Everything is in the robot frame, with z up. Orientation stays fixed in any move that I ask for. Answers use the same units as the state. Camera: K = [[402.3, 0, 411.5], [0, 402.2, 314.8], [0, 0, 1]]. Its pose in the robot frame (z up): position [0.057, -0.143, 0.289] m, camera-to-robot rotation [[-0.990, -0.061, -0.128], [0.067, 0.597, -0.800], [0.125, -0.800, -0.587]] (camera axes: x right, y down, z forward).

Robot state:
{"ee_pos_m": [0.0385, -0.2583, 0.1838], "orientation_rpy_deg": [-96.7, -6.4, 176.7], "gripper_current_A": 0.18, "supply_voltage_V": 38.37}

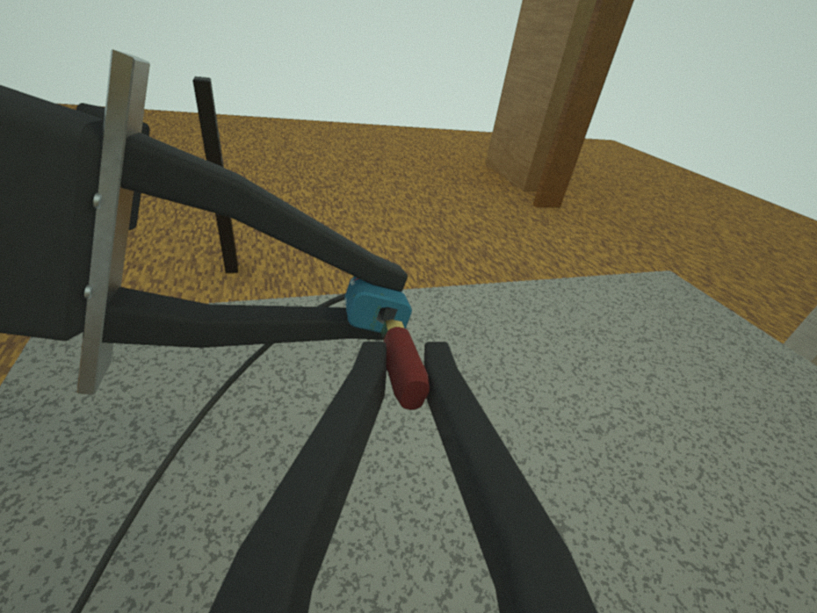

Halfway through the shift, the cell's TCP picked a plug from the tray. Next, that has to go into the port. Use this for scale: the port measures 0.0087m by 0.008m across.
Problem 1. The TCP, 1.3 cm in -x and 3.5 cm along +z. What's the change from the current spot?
[-0.0130, 0.0000, 0.0350]
